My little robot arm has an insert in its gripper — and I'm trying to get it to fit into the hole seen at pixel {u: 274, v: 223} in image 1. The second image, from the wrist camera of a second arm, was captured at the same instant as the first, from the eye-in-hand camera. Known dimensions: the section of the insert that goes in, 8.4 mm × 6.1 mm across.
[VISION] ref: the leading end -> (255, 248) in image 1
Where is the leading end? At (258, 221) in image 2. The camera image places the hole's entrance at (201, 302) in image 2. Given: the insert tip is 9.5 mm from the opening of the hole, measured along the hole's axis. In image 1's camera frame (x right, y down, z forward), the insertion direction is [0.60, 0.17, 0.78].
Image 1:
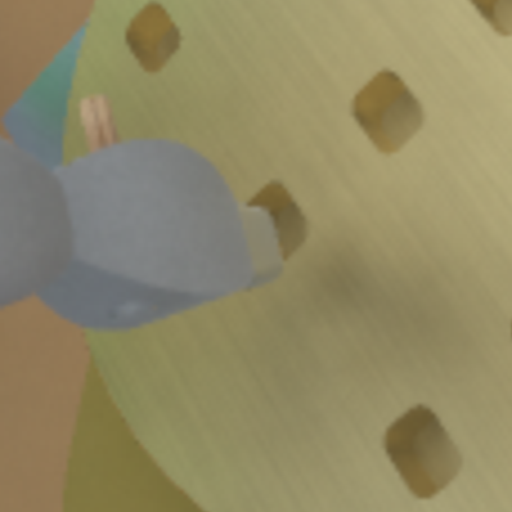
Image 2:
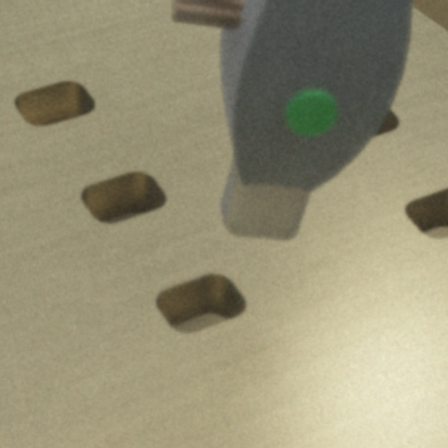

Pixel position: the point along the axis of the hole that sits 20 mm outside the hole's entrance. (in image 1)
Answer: (167, 186)
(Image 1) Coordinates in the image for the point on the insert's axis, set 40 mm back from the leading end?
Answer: (25, 225)
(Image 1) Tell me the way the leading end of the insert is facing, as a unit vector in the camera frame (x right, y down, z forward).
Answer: [0.52, 0.04, 0.85]
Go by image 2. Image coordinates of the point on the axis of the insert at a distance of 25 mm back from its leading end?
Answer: (317, 22)
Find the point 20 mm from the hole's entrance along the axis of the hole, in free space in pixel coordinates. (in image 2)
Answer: (210, 167)
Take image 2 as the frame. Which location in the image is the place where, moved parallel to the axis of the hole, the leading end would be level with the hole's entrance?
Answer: (251, 281)
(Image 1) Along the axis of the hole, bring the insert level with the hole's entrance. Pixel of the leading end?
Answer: (303, 263)
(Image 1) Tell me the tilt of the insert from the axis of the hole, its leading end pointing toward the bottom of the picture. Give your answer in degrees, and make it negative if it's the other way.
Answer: -6
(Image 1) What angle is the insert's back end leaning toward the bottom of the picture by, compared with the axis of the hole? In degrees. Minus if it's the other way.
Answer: 6
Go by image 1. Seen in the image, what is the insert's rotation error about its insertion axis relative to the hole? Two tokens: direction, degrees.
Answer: clockwise 23
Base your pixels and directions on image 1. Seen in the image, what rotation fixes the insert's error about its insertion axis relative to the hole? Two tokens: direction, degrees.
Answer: anticlockwise 23
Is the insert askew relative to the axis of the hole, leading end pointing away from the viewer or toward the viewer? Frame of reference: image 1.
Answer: away
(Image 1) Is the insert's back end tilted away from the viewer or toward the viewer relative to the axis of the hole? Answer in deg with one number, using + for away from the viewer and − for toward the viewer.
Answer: -8
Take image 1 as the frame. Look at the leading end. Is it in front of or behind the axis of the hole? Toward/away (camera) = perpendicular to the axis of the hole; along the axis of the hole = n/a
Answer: in front
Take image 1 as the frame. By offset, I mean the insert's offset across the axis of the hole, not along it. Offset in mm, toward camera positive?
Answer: 5.9 mm
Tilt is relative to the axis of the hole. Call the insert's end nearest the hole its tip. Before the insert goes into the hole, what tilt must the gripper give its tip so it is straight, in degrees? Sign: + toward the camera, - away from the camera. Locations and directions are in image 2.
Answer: -5°
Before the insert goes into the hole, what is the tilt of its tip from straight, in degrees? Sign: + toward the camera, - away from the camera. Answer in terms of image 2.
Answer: +5°
